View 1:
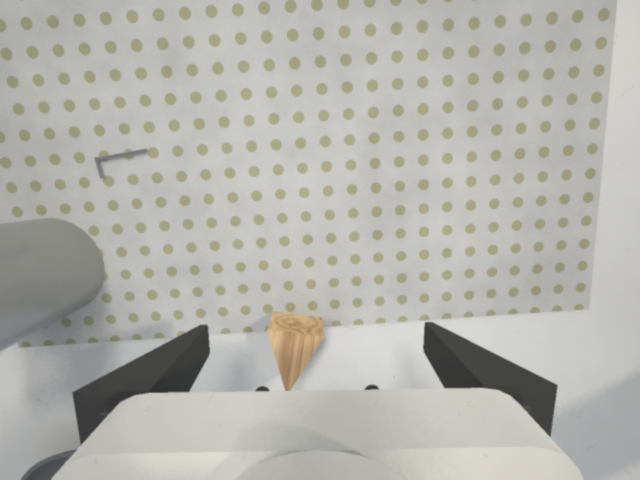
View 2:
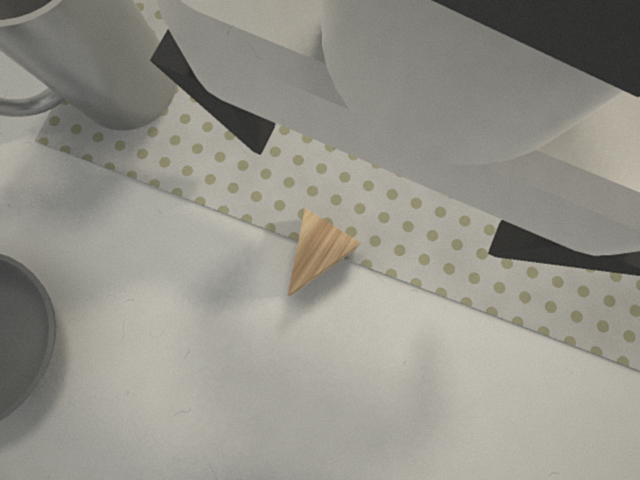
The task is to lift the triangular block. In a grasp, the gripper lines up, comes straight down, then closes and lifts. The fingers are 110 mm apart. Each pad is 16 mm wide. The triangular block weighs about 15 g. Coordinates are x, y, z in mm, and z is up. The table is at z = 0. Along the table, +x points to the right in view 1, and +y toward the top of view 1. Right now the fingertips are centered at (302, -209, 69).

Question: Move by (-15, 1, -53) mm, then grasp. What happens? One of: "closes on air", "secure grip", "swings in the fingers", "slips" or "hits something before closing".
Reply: closes on air

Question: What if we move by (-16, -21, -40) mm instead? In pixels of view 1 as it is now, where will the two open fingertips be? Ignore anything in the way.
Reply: (206, 339) and (376, 337)

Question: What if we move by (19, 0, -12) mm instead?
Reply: (251, 327) and (450, 325)
